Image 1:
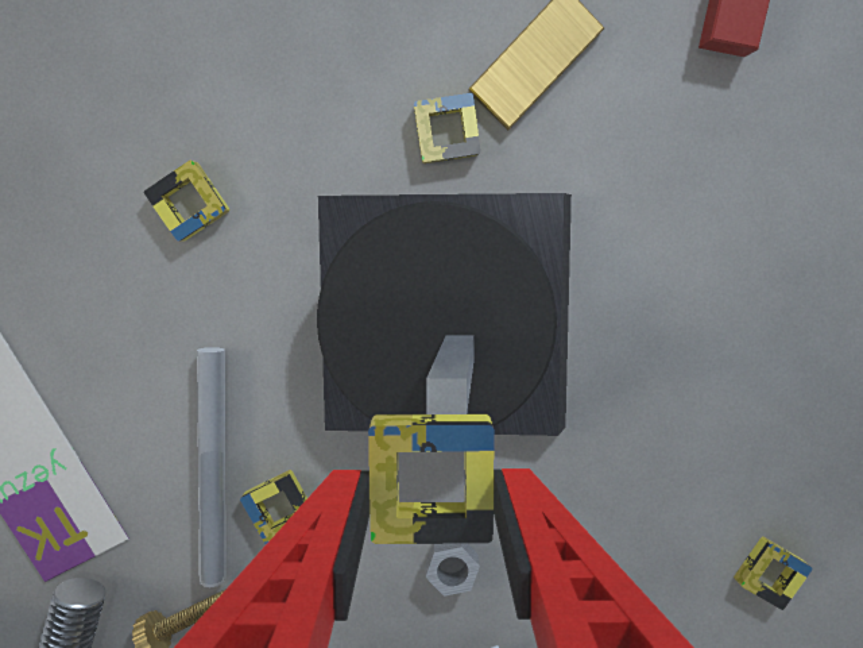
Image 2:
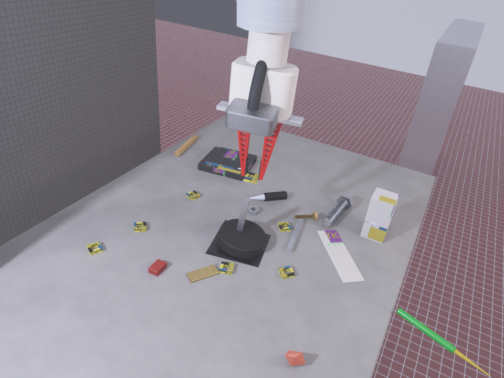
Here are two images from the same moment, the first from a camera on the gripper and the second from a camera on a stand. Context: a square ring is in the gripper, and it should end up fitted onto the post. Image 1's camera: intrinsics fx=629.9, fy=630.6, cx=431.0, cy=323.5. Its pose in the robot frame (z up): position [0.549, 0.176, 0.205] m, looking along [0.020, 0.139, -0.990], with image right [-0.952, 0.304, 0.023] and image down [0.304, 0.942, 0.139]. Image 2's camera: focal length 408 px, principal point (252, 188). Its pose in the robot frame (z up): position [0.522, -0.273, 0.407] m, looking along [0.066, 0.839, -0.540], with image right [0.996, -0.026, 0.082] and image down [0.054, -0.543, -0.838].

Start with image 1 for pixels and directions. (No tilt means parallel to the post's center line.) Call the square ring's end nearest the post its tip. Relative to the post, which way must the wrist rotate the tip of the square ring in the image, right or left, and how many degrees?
Right, 5.3 degrees

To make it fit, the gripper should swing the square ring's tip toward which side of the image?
Right

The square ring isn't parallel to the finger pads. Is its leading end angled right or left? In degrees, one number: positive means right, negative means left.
0.0

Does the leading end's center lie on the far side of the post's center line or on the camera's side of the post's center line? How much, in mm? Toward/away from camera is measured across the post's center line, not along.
3 mm to the far side

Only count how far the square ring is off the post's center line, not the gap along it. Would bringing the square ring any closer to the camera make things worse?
No

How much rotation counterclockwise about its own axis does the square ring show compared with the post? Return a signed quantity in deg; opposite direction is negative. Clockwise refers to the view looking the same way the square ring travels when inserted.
0.0
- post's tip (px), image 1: (446, 398)
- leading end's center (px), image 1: (431, 470)
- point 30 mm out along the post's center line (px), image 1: (433, 445)
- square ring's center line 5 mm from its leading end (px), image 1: (431, 483)
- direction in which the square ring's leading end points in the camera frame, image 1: [0.00, -0.14, 0.99]
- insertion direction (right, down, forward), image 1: [0.09, -0.14, 0.99]
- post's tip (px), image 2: (246, 199)
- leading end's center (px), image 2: (251, 179)
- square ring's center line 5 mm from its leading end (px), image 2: (252, 176)
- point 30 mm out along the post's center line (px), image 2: (250, 182)
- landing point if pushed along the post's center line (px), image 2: (247, 198)
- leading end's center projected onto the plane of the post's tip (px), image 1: (446, 412)

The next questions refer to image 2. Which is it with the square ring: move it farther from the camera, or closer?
Move it closer to the camera, 3 mm.
